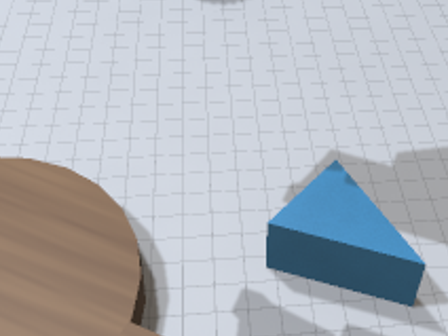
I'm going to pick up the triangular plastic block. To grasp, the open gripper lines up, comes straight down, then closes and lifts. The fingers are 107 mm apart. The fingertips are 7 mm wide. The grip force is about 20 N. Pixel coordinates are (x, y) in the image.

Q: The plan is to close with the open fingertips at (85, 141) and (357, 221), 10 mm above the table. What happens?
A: A finger hits the triangular plastic block on the way in.
